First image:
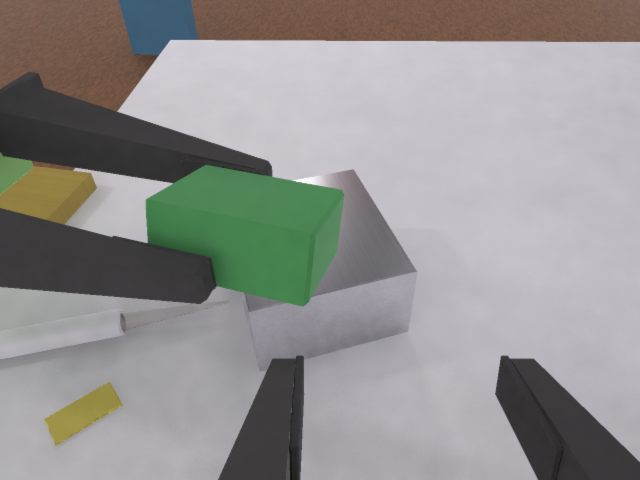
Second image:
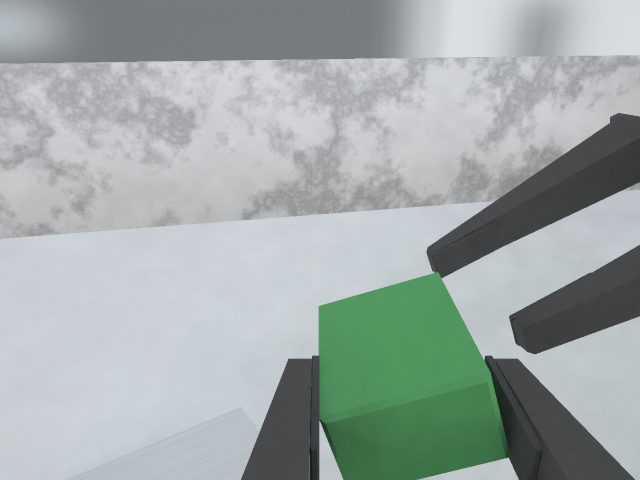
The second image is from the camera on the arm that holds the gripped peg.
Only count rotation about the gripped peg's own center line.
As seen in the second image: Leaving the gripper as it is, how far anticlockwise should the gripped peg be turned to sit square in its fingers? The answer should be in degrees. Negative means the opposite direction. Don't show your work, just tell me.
-18
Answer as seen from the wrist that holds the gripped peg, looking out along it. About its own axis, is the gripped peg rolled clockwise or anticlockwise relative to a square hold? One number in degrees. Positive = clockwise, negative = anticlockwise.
-18
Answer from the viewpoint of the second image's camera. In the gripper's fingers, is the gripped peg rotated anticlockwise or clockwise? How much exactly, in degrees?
18° anticlockwise
